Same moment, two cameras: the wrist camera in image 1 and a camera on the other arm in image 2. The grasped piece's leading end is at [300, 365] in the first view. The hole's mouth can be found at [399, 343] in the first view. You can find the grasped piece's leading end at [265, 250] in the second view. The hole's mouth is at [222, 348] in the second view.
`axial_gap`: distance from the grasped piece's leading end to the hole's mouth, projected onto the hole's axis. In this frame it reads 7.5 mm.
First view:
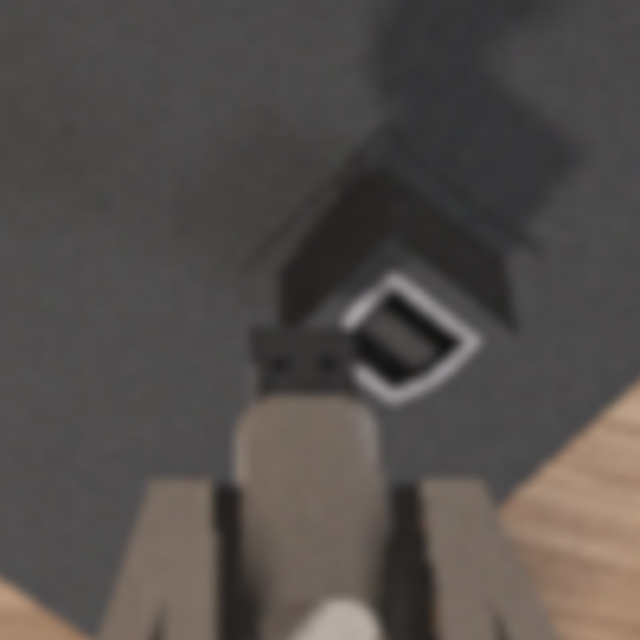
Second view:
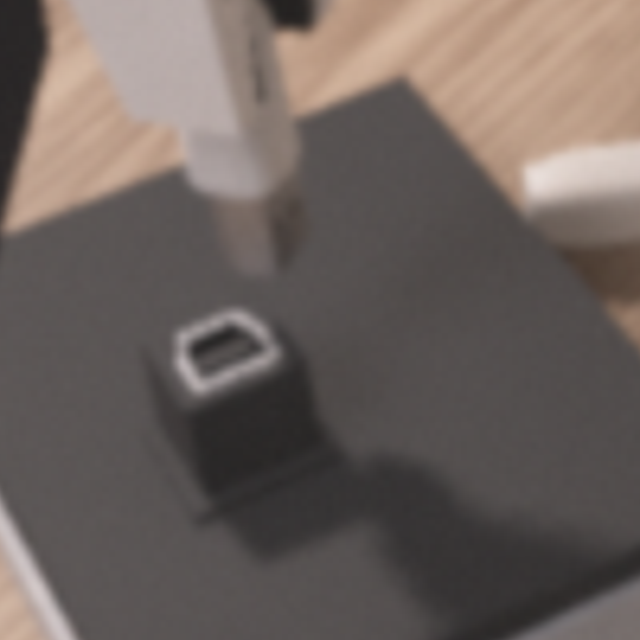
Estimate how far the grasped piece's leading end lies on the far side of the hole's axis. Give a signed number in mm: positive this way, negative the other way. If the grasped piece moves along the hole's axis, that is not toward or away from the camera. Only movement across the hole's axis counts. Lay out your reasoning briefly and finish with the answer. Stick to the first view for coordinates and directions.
The first view: leading end at [300, 365], hole at [399, 343]
The second view: leading end at [265, 250], hole at [222, 348]
Let g be the gap along the axis, d the offset away from the first view's camera, and s the offset to the right in the first view
s ≈ -8.0 mm
In the first view it looks 1.0 mm out along the axis: 0.52 g + 0.86 d + 0.03 s = 1.0
In the second view it looks 9.2 mm out along the axis: 0.75 g + 0.33 d - 0.57 s = 9.2
Solving: g = 7.6 mm, d = -3.1 mm
So: -3.1
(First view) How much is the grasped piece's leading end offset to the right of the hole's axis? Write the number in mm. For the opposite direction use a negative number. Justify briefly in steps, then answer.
Leading end at [300, 365], hole at [399, 343]
Gap along the axis ≈ 7.5 mm
Pushed straight in, it lands at [299, 316]
Its miss has a component of 98.5 px to the left
Scale that way ≈ 12.32 px/mm
Offset = 98.5 / 12.32 = 8.0 mm
So: -8.0
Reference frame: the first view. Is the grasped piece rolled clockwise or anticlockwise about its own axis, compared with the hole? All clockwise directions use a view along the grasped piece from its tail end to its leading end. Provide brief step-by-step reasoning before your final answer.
Across its leading end, its midline runs from [249, 365] to [351, 365]
Matched to the hole, that would run from [261, 337] to [337, 392]
So it's rolled about 40° anticlockwise
So: Anticlockwise
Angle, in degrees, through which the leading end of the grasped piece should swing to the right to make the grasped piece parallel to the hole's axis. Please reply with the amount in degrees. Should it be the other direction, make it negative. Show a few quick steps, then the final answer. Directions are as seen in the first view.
Leading end at [300, 365]
30 mm back along its center line: [314, 599]
If it were straight, that would be at [305, 592]
The difference has a component of 9.3 px to the right
At about 14.53 px/mm, that's 9.3 / 14.53 = 0.6 mm
Its tail end leans asin(0.6 / 30) = 1° that way, so its leading end points to the left
So: +1
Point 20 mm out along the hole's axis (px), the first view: [410, 480]
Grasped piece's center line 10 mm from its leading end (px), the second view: [249, 181]
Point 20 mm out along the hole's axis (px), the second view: [193, 207]
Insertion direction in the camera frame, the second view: [0.08, 0.83, 0.55]
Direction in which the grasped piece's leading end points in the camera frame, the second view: [0.10, 0.82, 0.57]
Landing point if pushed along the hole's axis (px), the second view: [275, 302]
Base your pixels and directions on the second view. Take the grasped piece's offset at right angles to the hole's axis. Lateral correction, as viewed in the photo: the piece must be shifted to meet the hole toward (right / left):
Left
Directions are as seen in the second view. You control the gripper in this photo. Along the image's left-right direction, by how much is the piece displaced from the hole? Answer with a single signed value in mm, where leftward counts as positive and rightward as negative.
-6.6 mm
